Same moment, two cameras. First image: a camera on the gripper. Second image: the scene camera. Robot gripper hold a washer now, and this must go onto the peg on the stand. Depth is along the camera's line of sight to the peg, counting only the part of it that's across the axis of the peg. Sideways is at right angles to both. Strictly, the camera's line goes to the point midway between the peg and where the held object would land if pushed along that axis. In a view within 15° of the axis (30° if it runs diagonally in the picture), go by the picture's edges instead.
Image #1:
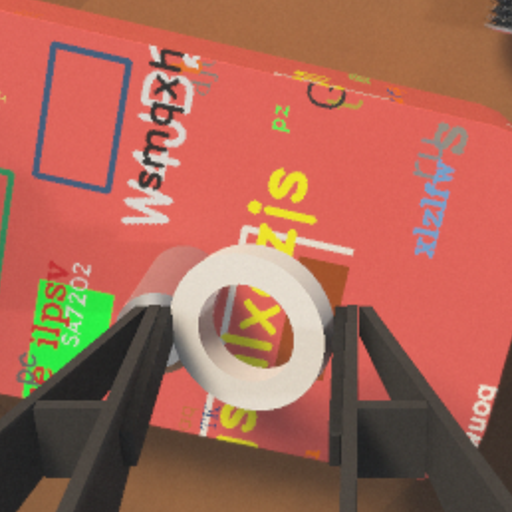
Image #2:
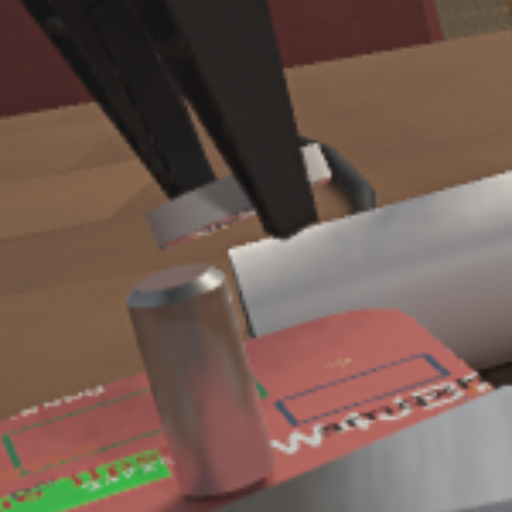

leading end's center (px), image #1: [258, 321]
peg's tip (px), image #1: [155, 337]
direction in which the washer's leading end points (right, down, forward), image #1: [0.30, -0.31, 0.90]
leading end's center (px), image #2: [246, 214]
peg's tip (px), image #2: [172, 277]
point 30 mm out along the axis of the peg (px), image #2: [103, 36]
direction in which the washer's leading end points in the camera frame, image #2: [0.39, 0.92, 0.04]
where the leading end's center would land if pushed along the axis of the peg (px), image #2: [264, 280]
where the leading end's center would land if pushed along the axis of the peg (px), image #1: [264, 301]
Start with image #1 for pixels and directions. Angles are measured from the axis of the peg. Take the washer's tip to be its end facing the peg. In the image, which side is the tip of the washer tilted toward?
Right
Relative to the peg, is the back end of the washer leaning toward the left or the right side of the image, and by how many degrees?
Toward the left side, 15 degrees
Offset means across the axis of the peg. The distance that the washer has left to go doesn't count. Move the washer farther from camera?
Yes
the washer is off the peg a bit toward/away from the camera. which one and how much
toward, 10.8 mm
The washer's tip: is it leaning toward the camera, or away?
toward
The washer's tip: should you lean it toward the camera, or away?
away
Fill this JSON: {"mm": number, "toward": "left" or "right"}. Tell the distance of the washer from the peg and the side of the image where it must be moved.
{"mm": 11.9, "toward": "left"}
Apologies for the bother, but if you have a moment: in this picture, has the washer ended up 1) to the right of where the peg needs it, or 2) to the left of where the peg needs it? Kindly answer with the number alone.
1
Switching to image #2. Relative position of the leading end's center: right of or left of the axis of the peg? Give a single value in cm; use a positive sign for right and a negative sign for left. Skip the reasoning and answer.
+1.01
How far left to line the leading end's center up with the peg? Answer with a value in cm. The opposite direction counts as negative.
+1.01
